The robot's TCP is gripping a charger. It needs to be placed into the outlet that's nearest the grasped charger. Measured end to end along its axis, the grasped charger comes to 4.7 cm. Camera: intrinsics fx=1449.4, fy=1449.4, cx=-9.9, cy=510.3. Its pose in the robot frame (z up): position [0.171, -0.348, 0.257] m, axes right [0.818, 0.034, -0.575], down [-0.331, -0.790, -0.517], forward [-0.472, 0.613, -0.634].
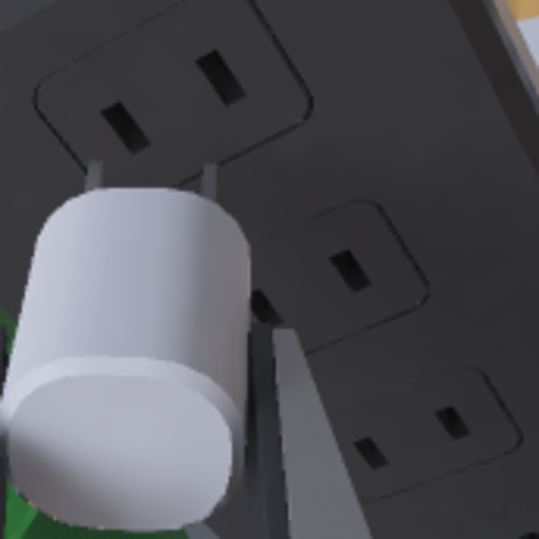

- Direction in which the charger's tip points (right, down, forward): [0.15, -0.68, 0.72]

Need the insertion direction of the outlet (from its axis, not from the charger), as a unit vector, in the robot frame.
[0.00, 1.00, 0.00]

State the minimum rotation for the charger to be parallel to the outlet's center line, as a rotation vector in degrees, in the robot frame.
[11, 0, 0]
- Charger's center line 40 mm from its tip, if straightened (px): (167, 456)

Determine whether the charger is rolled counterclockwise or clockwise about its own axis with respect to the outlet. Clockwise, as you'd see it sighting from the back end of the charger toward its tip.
Clockwise

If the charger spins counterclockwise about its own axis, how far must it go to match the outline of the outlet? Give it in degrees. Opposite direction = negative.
31
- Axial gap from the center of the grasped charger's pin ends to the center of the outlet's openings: 12.3 mm
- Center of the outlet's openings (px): (173, 103)
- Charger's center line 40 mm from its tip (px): (124, 407)

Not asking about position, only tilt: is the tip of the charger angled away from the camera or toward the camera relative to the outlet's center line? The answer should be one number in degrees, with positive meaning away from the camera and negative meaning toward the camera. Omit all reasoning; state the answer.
10
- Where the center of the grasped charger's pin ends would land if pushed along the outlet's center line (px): (149, 118)

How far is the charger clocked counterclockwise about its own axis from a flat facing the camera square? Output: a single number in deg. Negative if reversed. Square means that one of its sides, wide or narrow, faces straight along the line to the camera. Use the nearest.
5

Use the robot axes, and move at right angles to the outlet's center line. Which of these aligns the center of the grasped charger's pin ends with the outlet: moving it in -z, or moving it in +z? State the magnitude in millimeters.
+z, 0.2 mm

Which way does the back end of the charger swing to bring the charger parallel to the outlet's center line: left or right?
Right
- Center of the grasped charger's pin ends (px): (152, 186)

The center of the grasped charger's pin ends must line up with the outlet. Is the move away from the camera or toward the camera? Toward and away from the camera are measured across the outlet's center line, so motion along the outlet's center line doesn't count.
Toward
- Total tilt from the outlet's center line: 11 degrees
